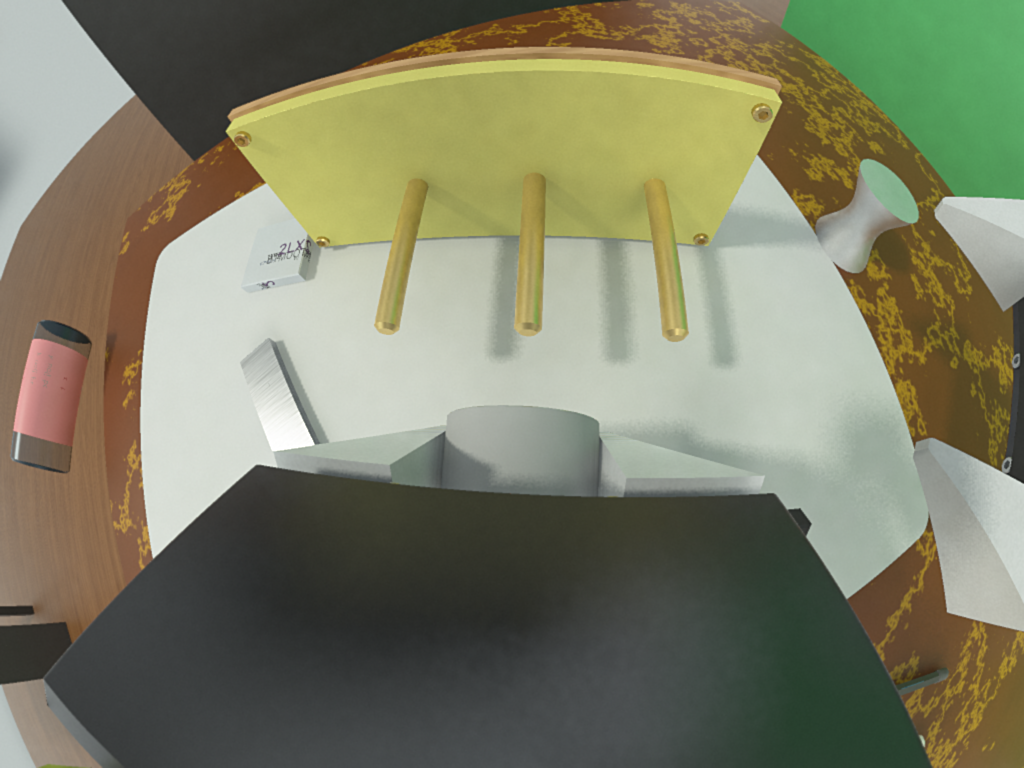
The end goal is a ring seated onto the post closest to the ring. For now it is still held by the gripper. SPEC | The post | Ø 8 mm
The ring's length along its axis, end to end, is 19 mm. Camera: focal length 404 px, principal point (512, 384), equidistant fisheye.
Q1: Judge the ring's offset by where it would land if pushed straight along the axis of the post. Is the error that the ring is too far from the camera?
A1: No
